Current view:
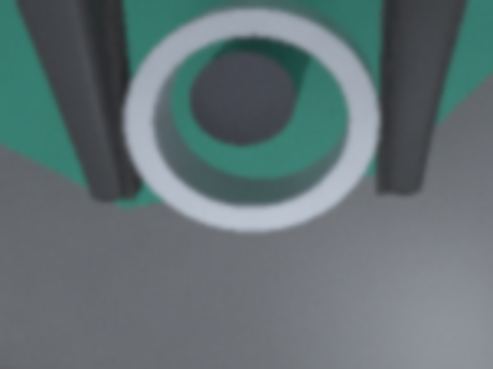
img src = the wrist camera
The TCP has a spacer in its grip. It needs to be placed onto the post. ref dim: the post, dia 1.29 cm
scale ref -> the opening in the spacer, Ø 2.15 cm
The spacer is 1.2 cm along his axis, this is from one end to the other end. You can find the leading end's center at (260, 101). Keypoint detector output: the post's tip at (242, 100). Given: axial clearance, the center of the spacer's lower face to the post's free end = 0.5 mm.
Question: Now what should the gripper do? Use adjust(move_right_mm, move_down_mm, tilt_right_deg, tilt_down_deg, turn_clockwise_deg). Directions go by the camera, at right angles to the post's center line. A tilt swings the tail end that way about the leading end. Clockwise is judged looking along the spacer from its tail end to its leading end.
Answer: adjust(-2.2, -0.1, 0, 0, 0)

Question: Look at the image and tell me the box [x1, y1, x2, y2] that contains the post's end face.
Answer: [188, 52, 295, 146]

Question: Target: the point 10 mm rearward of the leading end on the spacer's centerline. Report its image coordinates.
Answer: (251, 120)

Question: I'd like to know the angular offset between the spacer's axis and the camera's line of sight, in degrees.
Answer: 14.5

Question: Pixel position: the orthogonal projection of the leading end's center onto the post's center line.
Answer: (241, 100)

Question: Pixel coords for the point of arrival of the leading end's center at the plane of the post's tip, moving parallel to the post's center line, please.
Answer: (261, 100)
